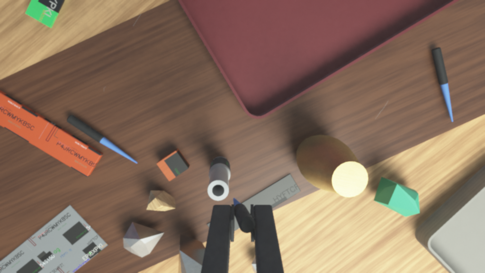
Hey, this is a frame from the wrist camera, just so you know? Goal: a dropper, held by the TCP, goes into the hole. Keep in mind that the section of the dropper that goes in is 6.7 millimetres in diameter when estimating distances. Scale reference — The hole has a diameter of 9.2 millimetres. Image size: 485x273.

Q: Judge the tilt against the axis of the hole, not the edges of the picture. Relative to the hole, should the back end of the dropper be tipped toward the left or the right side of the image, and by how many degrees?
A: Toward the left side, 4 degrees
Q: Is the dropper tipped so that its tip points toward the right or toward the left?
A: Its tip points toward the left.
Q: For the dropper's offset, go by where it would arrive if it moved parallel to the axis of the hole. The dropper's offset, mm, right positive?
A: 12 mm
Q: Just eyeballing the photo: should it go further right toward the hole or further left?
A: It should go further left.
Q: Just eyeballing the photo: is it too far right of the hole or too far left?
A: It's too far right.
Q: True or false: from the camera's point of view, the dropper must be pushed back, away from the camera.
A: False
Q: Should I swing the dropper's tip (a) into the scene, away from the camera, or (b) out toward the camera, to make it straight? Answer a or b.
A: b
